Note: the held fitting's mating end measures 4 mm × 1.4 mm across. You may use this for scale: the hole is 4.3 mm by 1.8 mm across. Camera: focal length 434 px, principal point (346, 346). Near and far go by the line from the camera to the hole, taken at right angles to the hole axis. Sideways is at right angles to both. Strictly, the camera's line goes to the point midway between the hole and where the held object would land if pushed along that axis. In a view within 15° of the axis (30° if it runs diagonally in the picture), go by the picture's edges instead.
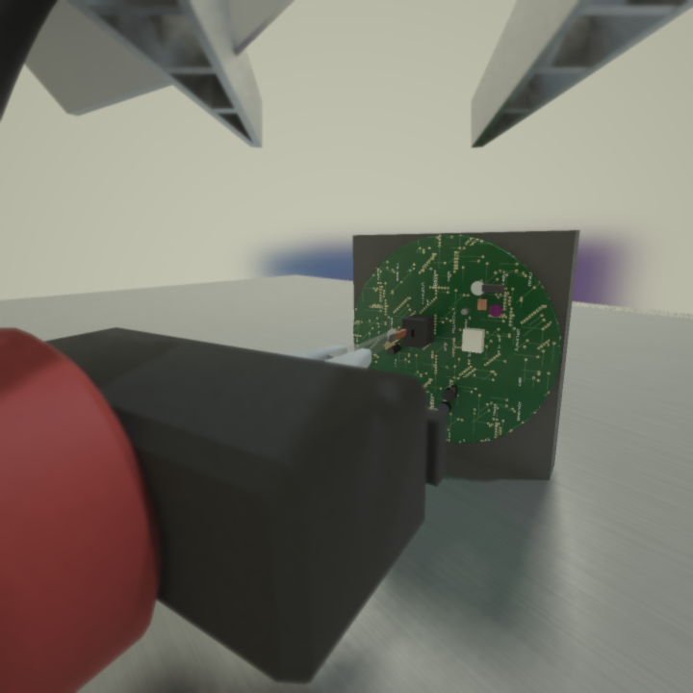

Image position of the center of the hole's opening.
(412, 333)

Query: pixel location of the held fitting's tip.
(405, 331)

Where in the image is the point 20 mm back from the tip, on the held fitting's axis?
(387, 340)

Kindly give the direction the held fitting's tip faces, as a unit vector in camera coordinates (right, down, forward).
[0.54, -0.22, 0.81]

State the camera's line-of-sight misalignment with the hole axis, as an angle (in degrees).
27°

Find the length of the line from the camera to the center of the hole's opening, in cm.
21.6 cm

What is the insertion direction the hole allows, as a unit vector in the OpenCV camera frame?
[0.54, -0.22, 0.81]

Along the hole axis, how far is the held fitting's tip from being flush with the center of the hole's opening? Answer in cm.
0.17 cm

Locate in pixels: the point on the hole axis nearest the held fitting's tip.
(411, 334)

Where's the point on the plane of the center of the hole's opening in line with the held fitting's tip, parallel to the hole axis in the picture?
(407, 330)

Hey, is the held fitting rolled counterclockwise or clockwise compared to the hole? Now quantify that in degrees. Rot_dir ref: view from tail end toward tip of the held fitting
Unclear from this view: somewhere between 32° clockwise and 0°. A closer look or another angle would help.

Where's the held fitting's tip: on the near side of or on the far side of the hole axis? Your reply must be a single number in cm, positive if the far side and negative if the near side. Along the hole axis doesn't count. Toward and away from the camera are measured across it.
0.19

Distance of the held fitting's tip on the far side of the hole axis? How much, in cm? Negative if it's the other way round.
0.19

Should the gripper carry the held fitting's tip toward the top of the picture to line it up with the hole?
no

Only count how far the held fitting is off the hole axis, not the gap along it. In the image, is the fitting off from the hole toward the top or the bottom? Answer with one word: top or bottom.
top
